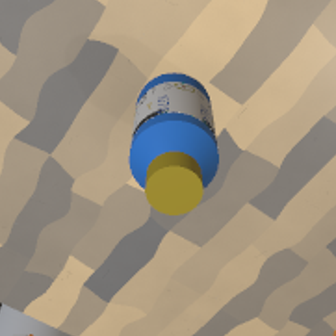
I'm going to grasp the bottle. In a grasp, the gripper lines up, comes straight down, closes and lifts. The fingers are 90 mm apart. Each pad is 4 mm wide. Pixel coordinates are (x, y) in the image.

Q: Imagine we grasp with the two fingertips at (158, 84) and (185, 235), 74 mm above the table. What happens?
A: It's held firmly, and lifts cleanly.
